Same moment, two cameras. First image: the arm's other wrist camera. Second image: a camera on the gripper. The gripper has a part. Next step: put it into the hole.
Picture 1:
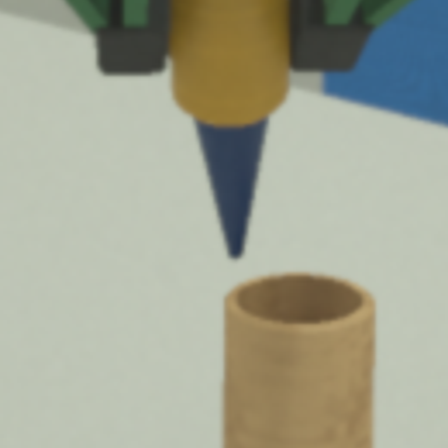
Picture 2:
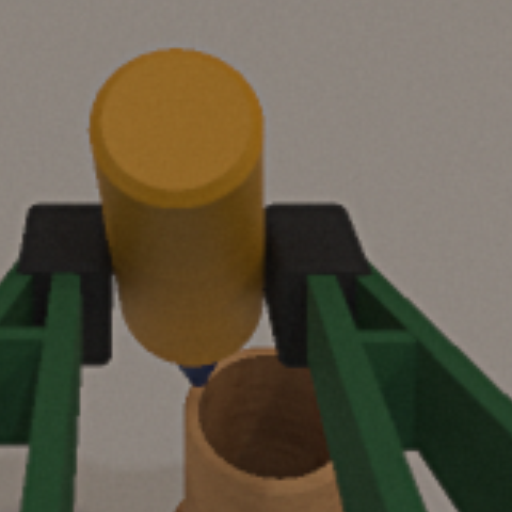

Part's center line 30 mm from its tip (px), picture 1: [228, 42]
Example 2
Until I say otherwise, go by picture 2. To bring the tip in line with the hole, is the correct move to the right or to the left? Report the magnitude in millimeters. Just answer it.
Right, 8 mm
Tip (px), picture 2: [198, 378]
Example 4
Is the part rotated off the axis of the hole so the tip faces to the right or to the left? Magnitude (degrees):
Right, 1°
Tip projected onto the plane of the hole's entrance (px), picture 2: [198, 415]
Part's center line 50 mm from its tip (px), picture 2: [180, 175]
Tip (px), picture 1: [235, 254]
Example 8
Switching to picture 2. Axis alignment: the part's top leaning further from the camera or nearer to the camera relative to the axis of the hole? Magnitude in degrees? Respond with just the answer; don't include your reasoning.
Nearer, 21°
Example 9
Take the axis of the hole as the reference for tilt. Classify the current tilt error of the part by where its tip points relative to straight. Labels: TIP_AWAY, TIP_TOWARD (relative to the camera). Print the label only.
TIP_AWAY
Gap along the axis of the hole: 6 mm
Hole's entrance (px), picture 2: [272, 415]
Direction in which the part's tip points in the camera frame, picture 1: [0.01, 0.84, 0.54]
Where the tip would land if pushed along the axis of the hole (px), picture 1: [235, 301]
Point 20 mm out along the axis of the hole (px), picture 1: [301, 136]
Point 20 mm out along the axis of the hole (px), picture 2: [279, 282]
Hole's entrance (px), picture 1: [299, 299]
